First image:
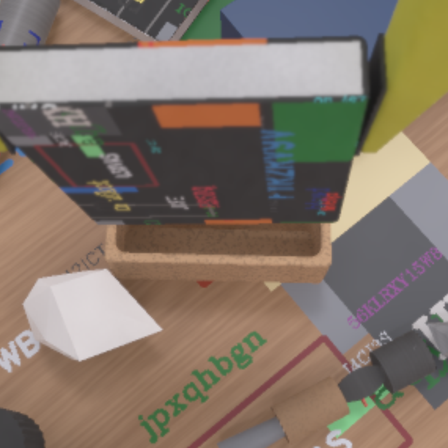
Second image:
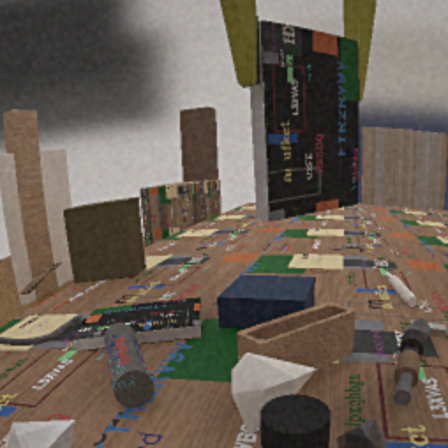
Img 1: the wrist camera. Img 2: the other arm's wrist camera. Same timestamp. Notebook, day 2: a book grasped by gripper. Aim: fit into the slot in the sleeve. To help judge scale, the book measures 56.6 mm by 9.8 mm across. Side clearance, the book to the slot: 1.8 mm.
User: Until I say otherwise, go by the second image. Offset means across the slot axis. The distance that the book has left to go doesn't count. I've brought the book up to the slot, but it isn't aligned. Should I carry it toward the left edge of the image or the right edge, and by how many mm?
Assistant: The left edge, 5.1 mm
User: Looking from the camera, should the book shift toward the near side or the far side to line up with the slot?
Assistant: Far side
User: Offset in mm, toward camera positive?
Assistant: 5.1 mm
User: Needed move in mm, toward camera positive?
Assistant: -5.1 mm
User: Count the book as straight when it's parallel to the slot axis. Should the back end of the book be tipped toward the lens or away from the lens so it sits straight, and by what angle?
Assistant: Away from the lens, 5°
